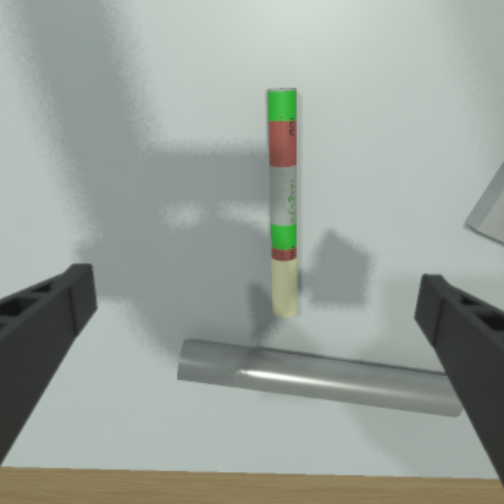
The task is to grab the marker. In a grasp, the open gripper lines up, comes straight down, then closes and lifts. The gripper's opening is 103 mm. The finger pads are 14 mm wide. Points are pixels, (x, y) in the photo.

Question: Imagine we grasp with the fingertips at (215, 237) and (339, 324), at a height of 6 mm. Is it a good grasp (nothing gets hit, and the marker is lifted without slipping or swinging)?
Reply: Yes
